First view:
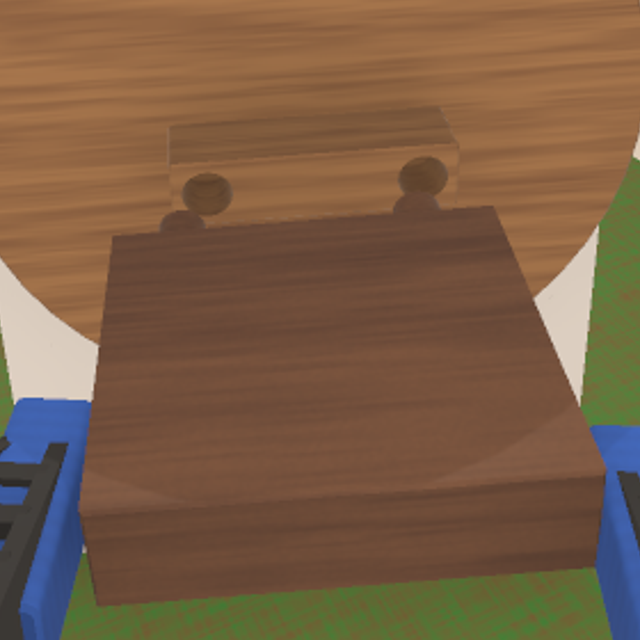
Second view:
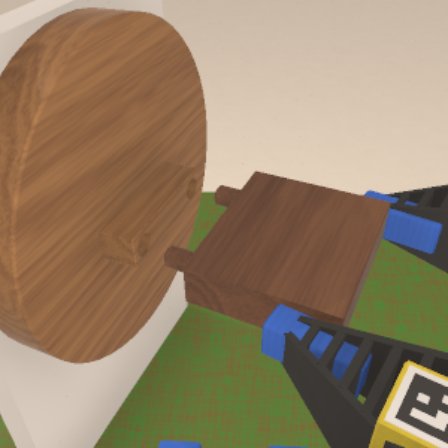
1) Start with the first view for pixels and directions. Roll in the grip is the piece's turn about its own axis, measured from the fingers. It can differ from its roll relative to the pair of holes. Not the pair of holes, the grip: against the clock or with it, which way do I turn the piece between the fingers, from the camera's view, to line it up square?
with
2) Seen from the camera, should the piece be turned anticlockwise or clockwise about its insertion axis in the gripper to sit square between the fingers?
Clockwise
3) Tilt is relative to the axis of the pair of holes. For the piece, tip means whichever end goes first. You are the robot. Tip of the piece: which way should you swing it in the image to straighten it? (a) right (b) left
b
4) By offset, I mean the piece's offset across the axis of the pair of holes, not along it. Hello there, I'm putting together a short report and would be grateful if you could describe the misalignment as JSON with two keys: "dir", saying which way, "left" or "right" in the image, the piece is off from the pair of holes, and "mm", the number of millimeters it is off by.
{"dir": "left", "mm": 3.5}
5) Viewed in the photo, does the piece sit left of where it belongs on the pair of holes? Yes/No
Yes
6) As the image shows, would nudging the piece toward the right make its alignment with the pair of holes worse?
No
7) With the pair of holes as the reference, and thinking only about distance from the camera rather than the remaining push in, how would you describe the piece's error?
Closer to the camera than the target
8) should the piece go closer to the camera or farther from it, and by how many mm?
farther from the camera, 3.1 mm
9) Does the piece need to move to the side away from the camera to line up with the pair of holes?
Yes
